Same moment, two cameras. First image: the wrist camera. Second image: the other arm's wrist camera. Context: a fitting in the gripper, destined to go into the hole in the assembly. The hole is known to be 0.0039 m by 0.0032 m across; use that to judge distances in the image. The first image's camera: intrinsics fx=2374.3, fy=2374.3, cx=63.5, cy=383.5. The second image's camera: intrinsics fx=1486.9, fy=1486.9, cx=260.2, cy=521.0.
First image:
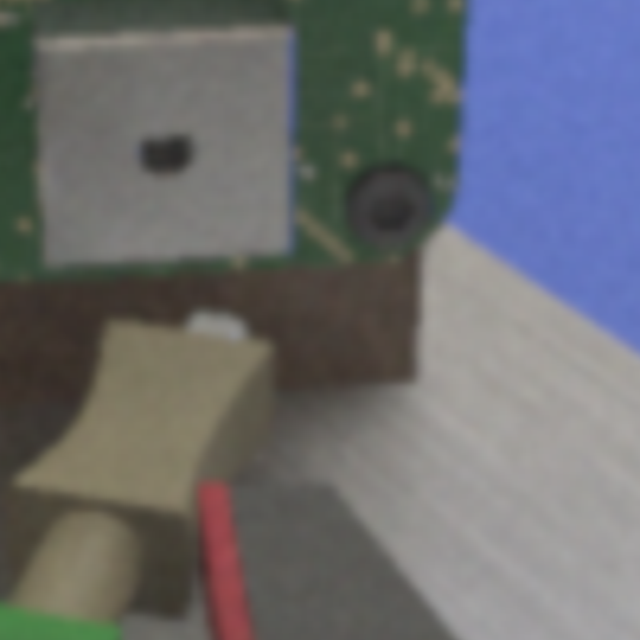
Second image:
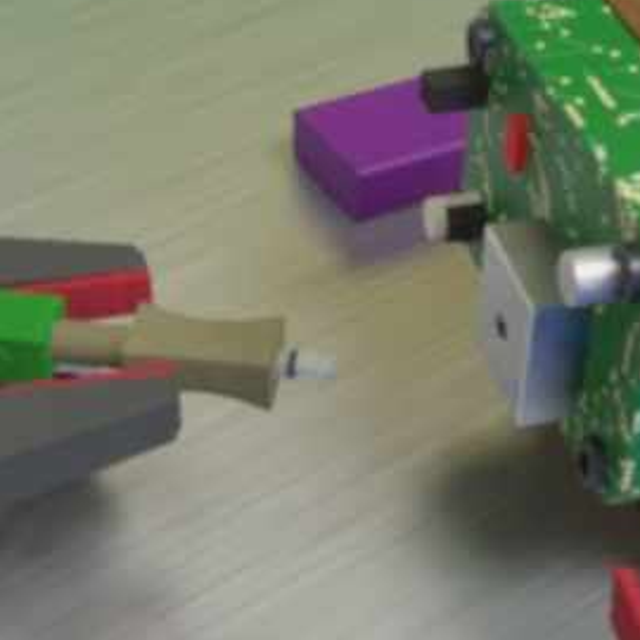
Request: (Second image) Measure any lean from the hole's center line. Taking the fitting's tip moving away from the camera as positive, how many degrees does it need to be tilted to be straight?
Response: 16°
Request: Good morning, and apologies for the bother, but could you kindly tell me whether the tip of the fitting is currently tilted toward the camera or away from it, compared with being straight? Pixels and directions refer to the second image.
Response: Toward
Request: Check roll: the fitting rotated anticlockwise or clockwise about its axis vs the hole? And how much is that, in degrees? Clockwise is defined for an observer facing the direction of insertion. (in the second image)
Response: Hard to tell from this view: somewhere between 27° clockwise and 4° anticlockwise. A closer look or another angle would help.
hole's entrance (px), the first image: [167, 153]
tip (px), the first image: [219, 329]
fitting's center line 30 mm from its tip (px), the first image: [65, 611]
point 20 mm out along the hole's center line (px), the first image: [192, 297]
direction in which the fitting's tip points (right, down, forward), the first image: [0.32, -0.51, 0.80]
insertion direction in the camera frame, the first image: [-0.04, -0.54, 0.84]
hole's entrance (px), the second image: [500, 325]
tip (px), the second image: [332, 368]
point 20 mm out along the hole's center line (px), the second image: [341, 348]
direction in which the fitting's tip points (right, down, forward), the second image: [0.98, 0.11, -0.14]
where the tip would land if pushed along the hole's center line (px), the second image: [503, 343]
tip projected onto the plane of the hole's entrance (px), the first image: [189, 172]
